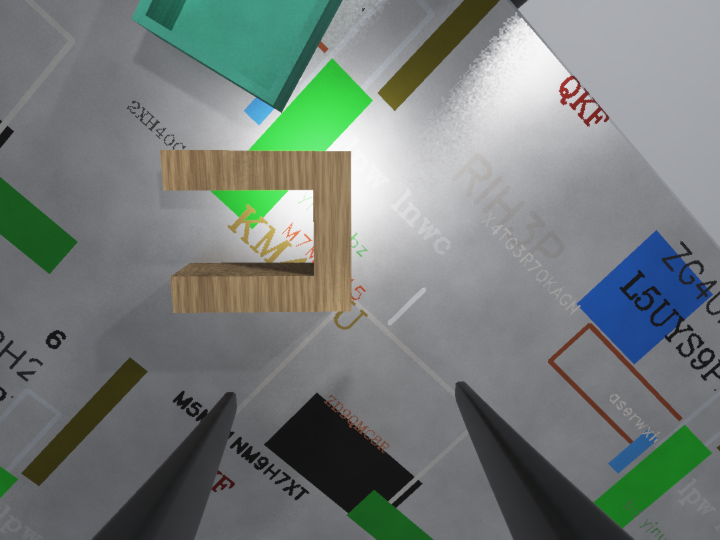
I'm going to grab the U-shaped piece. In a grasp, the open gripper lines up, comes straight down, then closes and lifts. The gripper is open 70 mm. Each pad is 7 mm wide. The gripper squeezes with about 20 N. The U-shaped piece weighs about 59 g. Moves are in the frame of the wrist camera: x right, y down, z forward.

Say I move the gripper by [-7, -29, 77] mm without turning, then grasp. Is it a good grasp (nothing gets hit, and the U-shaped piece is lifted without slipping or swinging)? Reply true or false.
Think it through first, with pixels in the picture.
Open fingertips: [262, 296] and [409, 290]
Their height above the table: 17 mm
Way in: a finger hits the U-shaped piece at [256, 297].
Answer: false
